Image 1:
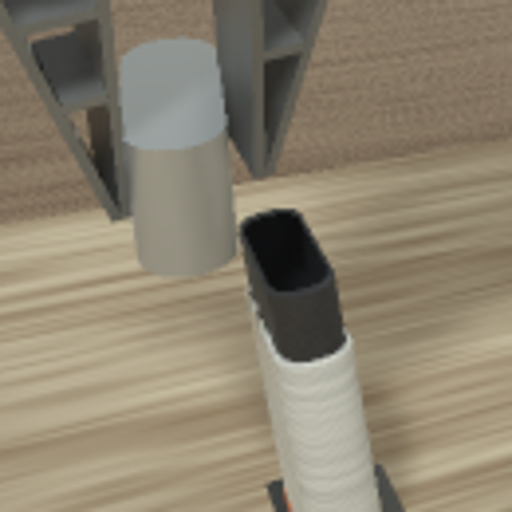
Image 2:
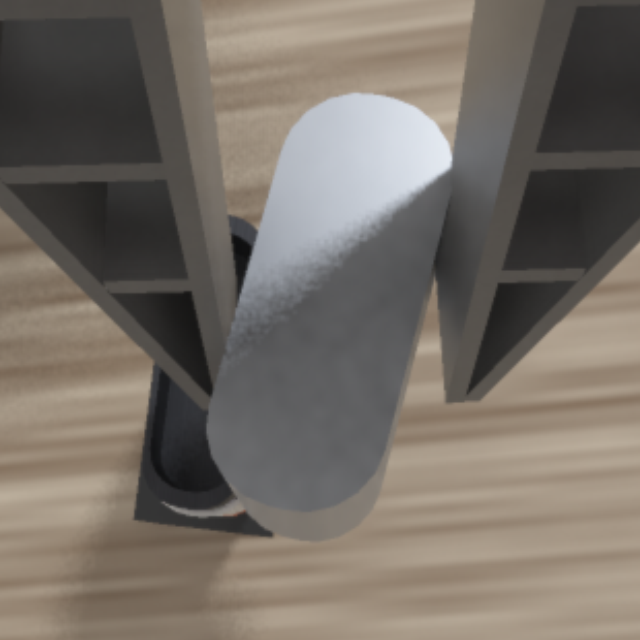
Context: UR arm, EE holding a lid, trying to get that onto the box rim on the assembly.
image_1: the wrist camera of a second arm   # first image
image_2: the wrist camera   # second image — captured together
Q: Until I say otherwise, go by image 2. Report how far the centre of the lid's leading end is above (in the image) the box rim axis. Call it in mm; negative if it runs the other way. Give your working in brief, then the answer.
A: Leading end at (336, 363), box rim at (205, 361)
Gap along the axis ≈ 12.0 mm
Pushed straight on, it lands at (333, 375)
Its miss has a component of 13.9 px down in the image
Scale that way ≈ 8.16 px/mm
Offset = 13.9 / 8.16 = 1.7 mm
Final answer: -1.7
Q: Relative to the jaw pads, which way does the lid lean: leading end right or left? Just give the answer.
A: Right
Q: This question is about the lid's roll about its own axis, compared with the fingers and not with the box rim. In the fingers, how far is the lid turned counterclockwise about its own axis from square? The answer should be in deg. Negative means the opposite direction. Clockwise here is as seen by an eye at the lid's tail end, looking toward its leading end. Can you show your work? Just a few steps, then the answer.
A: Across its leading end, its midline runs from (265, 345) to (408, 381)
Square in the fingers, that would run from (263, 366) to (410, 360)
So it's rolled about 16° clockwise
Final answer: -16
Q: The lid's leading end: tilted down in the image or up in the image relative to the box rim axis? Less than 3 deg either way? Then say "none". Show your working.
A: Leading end at (336, 363)
20 mm back along its center line: (333, 308)
If it were straight, that would be at (344, 337)
The difference has a component of 29.7 px up in the image
At about 10.43 px/mm, that's 29.7 / 10.43 = 2.8 mm
Its tail end leans asin(2.8 / 20) = 8° that way, so its leading end points down in the image
Final answer: Down
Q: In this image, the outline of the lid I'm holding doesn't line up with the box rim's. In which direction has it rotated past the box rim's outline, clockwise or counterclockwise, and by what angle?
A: Clockwise, 7°.
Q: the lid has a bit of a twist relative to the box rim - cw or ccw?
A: cw
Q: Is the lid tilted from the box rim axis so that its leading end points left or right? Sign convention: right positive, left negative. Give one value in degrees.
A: +3
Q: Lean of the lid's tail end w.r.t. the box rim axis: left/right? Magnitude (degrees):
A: 3 deg left
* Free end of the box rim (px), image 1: (284, 250)
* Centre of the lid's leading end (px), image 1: (185, 211)
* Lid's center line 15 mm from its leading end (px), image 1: (176, 136)
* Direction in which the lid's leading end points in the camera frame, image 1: [0.03, 0.89, 0.45]
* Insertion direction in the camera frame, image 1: [0.13, 0.93, 0.35]
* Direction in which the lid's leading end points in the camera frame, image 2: [0.02, 0.17, 0.99]
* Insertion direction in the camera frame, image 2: [-0.03, 0.03, 1.00]
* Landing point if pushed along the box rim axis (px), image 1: (198, 272)
